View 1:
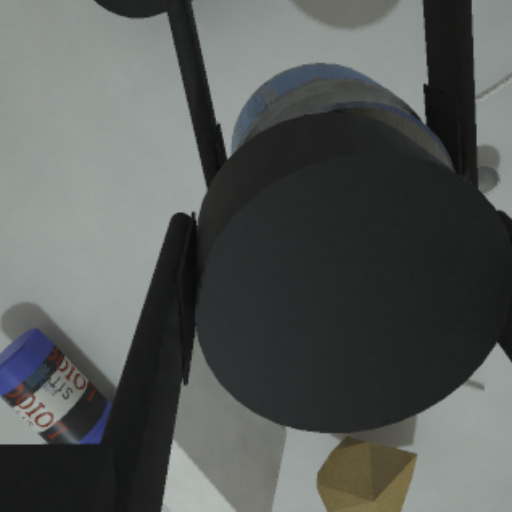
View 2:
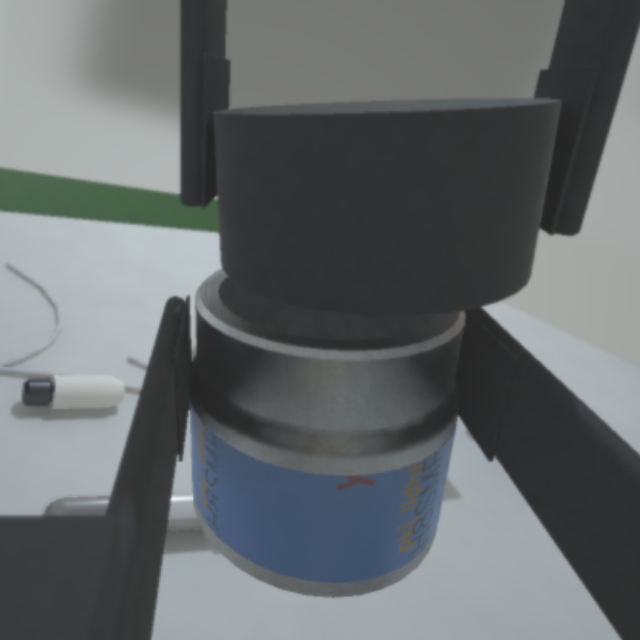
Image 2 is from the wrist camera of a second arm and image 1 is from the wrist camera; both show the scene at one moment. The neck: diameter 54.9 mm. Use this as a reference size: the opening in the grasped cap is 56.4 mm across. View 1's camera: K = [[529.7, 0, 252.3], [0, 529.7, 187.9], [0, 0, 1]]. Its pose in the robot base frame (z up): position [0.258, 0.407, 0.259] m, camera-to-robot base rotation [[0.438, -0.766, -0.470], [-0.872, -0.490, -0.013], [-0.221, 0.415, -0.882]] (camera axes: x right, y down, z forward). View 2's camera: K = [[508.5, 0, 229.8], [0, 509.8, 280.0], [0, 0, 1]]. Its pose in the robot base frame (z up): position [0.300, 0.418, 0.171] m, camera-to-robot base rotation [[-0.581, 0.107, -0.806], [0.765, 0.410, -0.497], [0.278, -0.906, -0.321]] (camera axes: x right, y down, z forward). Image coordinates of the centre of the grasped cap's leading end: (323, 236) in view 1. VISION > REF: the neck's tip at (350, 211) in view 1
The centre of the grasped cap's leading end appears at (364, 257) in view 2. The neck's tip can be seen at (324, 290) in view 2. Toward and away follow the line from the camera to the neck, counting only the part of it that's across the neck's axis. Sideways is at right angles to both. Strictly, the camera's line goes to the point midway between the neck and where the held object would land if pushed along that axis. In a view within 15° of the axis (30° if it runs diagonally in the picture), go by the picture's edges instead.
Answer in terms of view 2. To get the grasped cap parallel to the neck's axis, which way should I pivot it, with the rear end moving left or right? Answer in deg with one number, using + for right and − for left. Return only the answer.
2

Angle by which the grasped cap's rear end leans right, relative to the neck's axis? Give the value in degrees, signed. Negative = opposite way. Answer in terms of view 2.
-2

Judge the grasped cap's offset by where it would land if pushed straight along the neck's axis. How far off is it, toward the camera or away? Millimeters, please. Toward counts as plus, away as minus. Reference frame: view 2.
-3.9 mm

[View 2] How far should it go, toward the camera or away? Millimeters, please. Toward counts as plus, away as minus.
+3.9 mm
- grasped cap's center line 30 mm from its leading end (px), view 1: (358, 307)
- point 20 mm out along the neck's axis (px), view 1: (371, 248)
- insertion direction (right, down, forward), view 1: [-0.05, -0.36, 0.93]
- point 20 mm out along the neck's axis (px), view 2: (331, 196)
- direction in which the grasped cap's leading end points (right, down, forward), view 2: [0.04, 0.94, 0.35]
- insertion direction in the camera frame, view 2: [0.00, 0.94, 0.35]
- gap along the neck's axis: 6.8 mm
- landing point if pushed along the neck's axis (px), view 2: (361, 287)
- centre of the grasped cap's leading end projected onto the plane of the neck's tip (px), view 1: (318, 224)

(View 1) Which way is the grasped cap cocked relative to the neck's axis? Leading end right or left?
left
